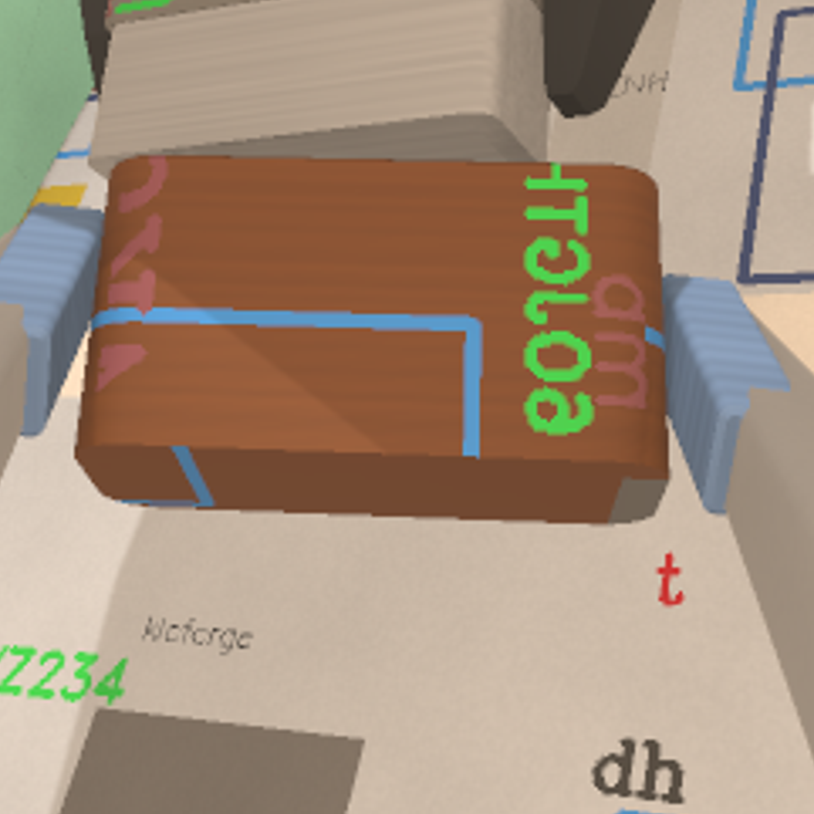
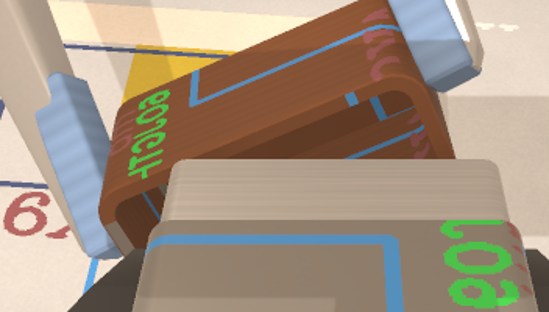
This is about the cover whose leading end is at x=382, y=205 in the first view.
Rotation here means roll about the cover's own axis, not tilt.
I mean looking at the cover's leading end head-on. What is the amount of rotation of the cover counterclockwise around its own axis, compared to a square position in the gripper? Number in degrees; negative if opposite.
-7
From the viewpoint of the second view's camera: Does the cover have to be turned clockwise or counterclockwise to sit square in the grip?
Counterclockwise
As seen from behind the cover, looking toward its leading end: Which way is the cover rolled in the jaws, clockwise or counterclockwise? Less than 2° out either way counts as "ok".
Counterclockwise
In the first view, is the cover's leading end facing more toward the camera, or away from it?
Away
